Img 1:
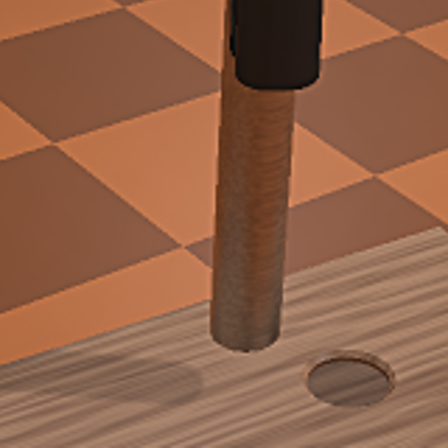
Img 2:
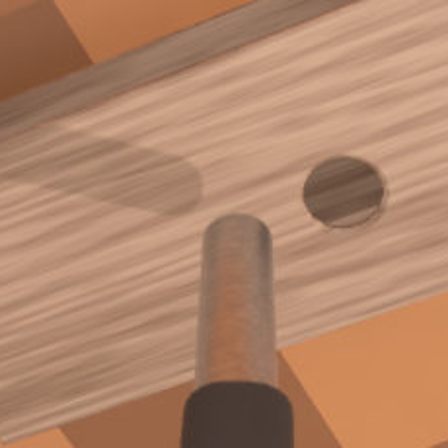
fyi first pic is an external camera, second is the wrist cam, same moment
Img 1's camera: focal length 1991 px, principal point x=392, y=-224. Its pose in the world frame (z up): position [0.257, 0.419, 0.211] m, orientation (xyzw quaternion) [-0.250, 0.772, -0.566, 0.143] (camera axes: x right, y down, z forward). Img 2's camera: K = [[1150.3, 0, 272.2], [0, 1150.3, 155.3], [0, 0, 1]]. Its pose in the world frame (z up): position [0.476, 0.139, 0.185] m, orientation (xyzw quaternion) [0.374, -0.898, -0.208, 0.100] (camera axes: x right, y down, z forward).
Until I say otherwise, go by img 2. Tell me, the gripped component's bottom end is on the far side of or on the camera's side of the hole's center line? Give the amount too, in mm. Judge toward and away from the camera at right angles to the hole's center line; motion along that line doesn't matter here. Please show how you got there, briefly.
Img 2: tip at x=237, y=242, hole at x=343, y=195
Img 1: tip at x=245, y=329, hole at x=348, y=377
Let g be the gap along the axis, d the offset away from img 2's camera, and s the offset to the right in img 2
s ≈ -17.4 mm
In img 2 it looks 4.6 mm out along the axis: 0.48 g + 0.87 d + 0.08 s = 4.6
In img 1 it looks 6.2 mm out along the axis: 0.82 g - 0.55 d + 0.17 s = 6.2
Solving: g = 11.5 mm, d = 0.5 mm
Final answer: far side, 0.5 mm
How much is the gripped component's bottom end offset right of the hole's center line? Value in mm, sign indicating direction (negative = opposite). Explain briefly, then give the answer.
Tip at x=237, y=242, hole at x=343, y=195
Gap along the axis ≈ 11.6 mm
Pushed straight in, it lands at x=237, y=206
Its miss has a component of 106.1 px left
Scale that way ≈ 6.11 px/mm
Offset = 106.1 / 6.11 = 17.4 mm
Final answer: -17.4
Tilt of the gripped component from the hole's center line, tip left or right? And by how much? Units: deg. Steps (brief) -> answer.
Tip at x=237, y=242
30 mm back along its center line: x=236, y=372
If it were straight, that would be at x=236, y=360
The difference has a component of 1.8 px left
At about 7.57 px/mm, that's 1.8 / 7.57 = 0.2 mm
Its rear end leans asin(0.2 / 30) = 0° that way
Final answer: 0°
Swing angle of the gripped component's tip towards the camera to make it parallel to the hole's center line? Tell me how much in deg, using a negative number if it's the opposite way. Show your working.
Tip at x=237, y=242
30 mm back along its center line: x=236, y=372
If it were straight, that would be at x=236, y=360
The difference has a component of 13.0 px away from the camera
At about 6.16 px/mm, that's 13.0 / 6.16 = 2.1 mm
Its rear end leans asin(2.1 / 30) = 4° that way, so its tip points towards the camera
Final answer: -4
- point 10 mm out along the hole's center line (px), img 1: x=352, y=323
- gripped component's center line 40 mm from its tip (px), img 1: x=257, y=106
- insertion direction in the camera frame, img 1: [-0.06, 0.95, 0.32]
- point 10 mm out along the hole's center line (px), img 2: x=348, y=226
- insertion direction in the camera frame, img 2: [-0.02, -0.45, 0.89]
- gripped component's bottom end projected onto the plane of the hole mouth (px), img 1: x=242, y=392
